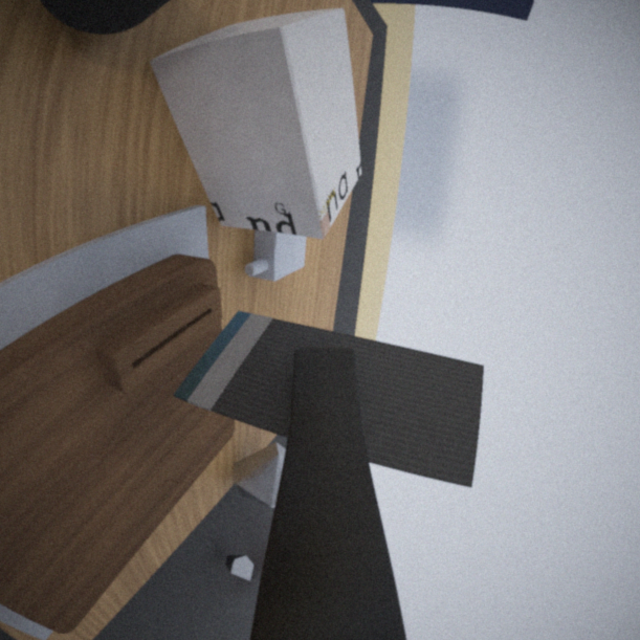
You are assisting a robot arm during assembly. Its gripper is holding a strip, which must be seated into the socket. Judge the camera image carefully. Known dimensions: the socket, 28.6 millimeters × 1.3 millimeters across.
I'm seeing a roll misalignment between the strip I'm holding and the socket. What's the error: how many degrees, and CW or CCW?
13° CCW

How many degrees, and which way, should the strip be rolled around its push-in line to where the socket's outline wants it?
13° clockwise.

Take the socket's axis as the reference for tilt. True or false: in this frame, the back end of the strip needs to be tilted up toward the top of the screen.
False

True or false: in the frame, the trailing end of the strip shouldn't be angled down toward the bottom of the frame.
False

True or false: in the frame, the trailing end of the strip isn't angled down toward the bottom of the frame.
True

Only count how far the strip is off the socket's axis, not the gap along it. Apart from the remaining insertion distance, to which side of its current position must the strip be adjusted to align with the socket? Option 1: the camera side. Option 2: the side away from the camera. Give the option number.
1

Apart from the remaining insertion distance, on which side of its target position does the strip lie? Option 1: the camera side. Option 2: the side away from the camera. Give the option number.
2

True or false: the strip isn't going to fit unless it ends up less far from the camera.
True

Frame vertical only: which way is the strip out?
Toward the bottom
